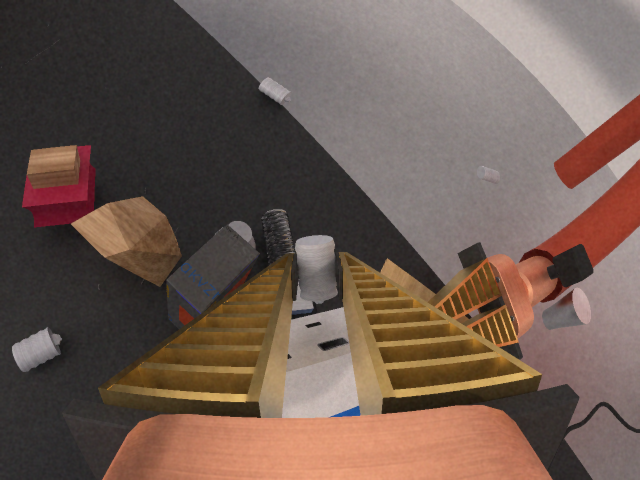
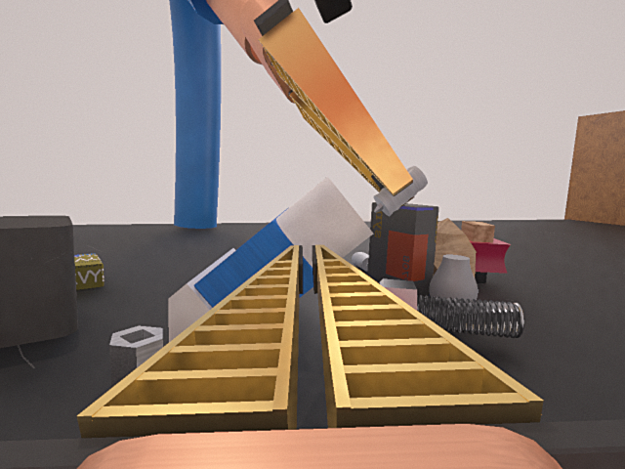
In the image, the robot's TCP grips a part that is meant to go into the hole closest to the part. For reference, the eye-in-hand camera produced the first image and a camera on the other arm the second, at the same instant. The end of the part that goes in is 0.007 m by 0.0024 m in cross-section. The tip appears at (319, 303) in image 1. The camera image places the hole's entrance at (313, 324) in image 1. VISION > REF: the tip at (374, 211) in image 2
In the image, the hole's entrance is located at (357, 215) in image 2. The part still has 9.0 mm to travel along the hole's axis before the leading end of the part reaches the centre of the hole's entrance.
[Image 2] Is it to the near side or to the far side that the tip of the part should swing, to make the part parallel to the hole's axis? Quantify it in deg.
5.5° to the far side
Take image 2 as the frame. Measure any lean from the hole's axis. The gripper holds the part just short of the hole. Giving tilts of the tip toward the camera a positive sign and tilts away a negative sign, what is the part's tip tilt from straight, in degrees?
+5.5°
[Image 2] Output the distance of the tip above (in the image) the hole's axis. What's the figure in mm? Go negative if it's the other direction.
-4.8
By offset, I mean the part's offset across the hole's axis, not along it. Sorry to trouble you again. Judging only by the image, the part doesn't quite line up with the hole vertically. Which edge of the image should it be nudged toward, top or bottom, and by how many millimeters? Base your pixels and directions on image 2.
Top, 4.8 mm
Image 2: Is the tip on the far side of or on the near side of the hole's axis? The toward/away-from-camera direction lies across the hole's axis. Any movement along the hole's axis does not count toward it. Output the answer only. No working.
near side
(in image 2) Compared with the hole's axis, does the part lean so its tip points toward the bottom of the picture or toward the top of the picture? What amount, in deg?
0.6° down
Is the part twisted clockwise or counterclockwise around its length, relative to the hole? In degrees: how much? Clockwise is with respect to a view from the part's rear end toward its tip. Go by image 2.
21.7° clockwise
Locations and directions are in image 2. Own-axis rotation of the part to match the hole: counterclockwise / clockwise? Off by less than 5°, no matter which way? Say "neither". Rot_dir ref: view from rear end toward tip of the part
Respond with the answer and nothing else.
counterclockwise
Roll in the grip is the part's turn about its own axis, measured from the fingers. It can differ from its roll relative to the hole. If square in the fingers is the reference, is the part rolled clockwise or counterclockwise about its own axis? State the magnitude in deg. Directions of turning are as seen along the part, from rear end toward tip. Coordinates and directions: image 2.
5.8° counterclockwise
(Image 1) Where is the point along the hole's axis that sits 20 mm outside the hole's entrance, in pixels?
(313, 287)
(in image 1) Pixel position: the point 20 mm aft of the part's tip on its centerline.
(316, 266)
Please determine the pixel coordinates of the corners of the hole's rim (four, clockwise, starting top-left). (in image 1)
(305, 325), (318, 321), (321, 324), (307, 327)
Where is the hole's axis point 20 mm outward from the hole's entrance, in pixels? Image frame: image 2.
(384, 193)
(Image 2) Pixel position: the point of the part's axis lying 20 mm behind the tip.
(401, 189)
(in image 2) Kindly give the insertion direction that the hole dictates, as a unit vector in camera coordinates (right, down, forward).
[-0.77, 0.62, 0.11]
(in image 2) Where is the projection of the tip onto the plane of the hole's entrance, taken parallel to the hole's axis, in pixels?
(362, 221)
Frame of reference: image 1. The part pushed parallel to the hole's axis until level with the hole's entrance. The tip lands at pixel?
(319, 318)
